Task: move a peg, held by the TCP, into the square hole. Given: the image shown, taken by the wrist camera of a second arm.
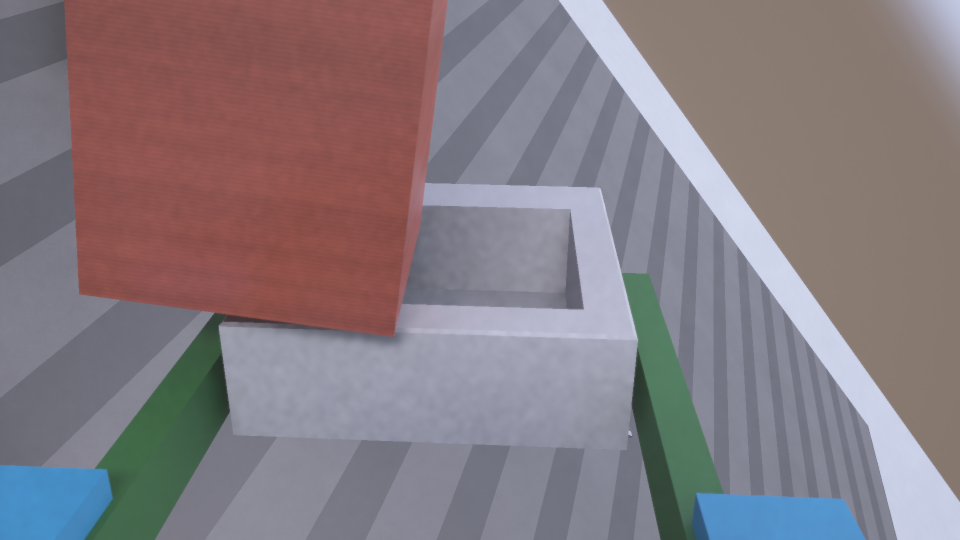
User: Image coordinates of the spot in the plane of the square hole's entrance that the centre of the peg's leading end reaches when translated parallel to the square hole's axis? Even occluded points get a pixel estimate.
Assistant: [277, 279]
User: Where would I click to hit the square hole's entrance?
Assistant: [452, 249]
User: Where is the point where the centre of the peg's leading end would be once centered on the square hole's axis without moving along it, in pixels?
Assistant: [452, 227]
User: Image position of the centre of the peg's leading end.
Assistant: [275, 255]
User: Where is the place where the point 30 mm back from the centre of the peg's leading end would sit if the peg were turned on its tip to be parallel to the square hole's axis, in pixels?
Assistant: [255, 59]
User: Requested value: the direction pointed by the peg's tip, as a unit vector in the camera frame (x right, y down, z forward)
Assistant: [-0.14, 0.91, 0.39]
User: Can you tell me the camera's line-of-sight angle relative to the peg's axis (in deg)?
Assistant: 66°
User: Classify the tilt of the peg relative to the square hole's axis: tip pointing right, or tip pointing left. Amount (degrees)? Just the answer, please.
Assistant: left, 8°
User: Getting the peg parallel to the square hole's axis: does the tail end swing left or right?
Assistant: left
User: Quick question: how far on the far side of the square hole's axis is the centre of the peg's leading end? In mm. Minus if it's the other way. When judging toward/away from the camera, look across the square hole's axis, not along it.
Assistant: -9
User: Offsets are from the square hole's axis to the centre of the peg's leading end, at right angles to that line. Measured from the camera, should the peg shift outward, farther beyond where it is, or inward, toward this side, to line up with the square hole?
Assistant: Outward
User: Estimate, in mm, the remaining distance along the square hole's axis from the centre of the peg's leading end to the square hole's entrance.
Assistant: 4 mm
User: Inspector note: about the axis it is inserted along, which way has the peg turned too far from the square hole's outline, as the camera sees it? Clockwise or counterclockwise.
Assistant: counterclockwise
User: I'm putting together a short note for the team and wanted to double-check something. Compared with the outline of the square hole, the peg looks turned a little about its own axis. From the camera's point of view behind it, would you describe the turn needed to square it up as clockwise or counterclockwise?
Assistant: Clockwise
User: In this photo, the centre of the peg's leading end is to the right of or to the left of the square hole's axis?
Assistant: left
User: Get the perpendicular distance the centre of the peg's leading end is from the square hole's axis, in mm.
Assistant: 30 mm
